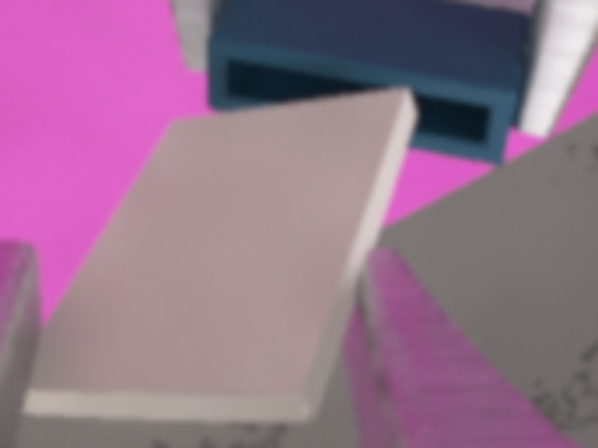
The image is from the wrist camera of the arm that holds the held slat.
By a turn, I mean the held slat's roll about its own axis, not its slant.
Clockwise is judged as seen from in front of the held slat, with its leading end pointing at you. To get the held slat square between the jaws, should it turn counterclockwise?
Yes

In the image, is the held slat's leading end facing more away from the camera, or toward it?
Away
